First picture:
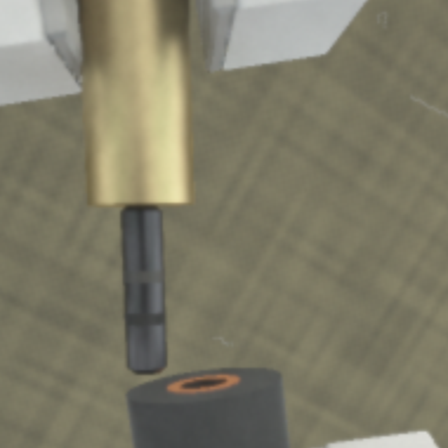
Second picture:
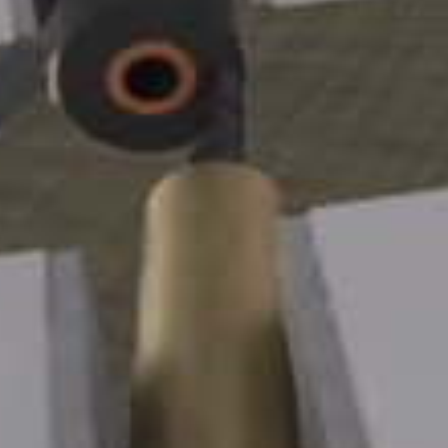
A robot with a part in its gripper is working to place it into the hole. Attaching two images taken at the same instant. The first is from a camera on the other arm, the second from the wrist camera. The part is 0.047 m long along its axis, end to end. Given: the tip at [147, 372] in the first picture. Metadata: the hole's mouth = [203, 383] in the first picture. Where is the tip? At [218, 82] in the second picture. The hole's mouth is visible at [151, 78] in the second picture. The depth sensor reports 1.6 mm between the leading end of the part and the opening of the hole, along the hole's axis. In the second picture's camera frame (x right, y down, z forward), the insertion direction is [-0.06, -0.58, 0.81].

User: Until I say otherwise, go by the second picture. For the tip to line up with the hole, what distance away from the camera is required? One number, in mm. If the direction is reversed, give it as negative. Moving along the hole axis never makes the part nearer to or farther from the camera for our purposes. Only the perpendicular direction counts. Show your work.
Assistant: The second picture: tip at [218, 82], hole at [151, 78]
The first picture: tip at [147, 372], hole at [203, 383]
Let g be the gap along the axis, d the offset away from the second picture's camera, and s the offset to the right in the second picture
s ≈ 4.7 mm
In the second picture it looks 0.7 mm out along the axis: 0.58 g + 0.81 d - 0.03 s = 0.7
In the first picture it looks 1.6 mm out along the axis: 0.98 g + 0.19 d = 1.6
Solving: g = 1.7 mm, d = -0.2 mm
Answer: 0.2
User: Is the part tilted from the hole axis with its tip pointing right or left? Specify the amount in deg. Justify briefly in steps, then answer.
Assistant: Tip at [218, 82]
30 mm back along its center line: [214, 423]
If it were straight, that would be at [273, 419]
The difference has a component of 59.8 px left
At about 19.25 px/mm, that's 59.8 / 19.25 = 3.1 mm
Its rear end leans asin(3.1 / 30) = 6° that way, so its tip points right
Answer: 6° right
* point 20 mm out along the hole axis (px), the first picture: [172, 144]
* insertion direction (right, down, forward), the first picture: [0.12, 0.98, 0.18]
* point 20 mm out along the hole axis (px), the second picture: [170, 274]
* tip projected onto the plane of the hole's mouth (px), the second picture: [216, 68]
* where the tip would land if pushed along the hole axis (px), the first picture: [150, 391]
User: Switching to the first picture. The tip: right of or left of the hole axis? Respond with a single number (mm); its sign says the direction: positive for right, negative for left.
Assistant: -4.7
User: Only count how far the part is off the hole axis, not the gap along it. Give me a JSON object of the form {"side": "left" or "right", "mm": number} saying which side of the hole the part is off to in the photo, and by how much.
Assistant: {"side": "left", "mm": 4.7}
